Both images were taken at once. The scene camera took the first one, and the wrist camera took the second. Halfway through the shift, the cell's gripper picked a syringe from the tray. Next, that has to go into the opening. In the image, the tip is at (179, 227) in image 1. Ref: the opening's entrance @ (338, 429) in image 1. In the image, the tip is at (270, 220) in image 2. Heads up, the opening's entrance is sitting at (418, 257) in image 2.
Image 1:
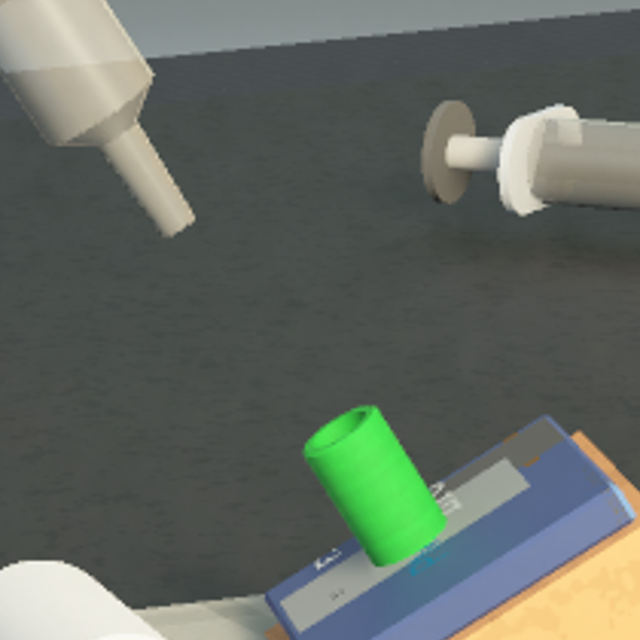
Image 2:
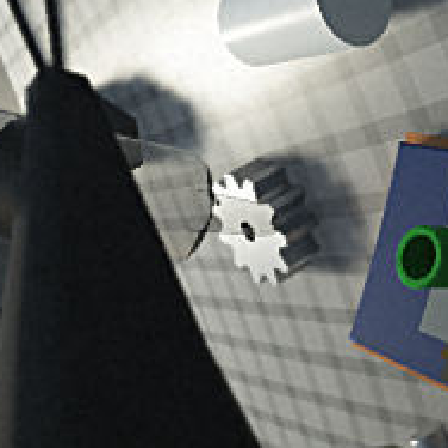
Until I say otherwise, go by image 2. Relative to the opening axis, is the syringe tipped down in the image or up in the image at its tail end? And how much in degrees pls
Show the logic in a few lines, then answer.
Tip at (270, 220)
30 mm back along its center line: (56, 186)
If it were straight, that would be at (49, 189)
The difference has a component of 3.4 px up in the image
At about 9.76 px/mm, that's 3.4 / 9.76 = 0.3 mm
Its tail end leans asin(0.3 / 30) = 1° that way, so its tip points down in the image
Answer: 1° up

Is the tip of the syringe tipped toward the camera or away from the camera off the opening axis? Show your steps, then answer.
If it were straight, the syringe would be seen about 49° from end-on
It's seen about 46° from end-on
Its tail end leans 49 - 46 = 3° toward the camera, so its tip points away from the camera
Answer: away

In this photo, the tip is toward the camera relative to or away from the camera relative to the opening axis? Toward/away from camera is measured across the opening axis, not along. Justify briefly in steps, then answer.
Image 2: tip at (270, 220), opening at (418, 257)
Image 1: tip at (179, 227), opening at (338, 429)
Let g be the gap along the axis, d the offset away from image 2's camera, and s the offset downward in image 2
s ≈ -3.3 mm
In image 2 it looks 18.8 mm out along the axis: 0.6 g + 0.8 d + 0.02 s = 18.8
In image 1 it looks 26.2 mm out along the axis: 0.96 g - 0.27 d + 0.05 s = 26.2
Solving: g = 28.2 mm, d = 2.5 mm
Answer: away
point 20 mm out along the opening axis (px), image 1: (239, 271)
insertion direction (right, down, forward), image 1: [0.54, 0.80, 0.26]
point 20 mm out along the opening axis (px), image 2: (325, 252)
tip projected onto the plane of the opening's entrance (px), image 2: (408, 233)
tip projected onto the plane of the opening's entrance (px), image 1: (320, 449)
